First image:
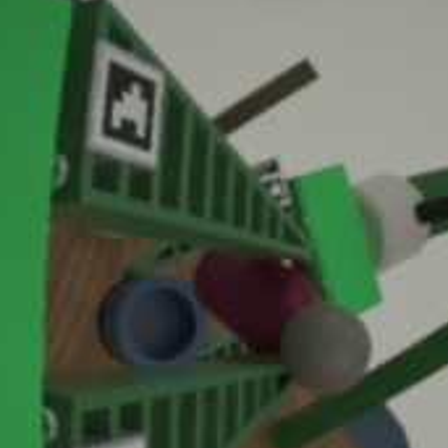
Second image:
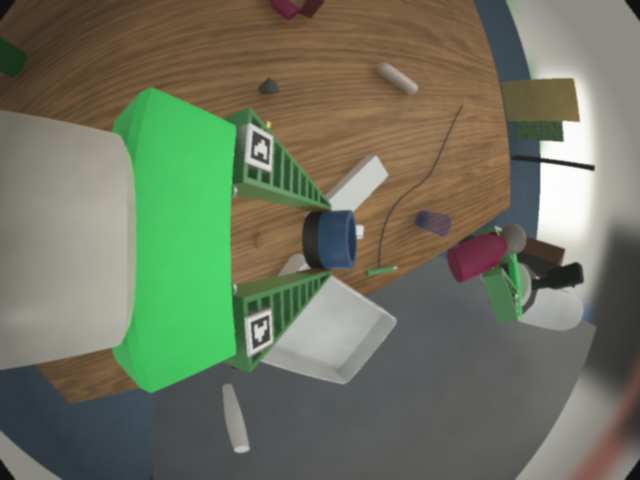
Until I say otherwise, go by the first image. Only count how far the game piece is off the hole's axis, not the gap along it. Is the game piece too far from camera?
No
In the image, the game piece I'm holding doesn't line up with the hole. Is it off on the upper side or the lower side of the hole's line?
upper
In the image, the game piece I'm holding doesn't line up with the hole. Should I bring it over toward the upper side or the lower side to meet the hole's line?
lower
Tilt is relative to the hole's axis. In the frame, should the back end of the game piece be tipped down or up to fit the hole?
up
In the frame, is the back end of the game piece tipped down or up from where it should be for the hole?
down
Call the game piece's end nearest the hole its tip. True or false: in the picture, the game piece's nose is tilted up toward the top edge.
True
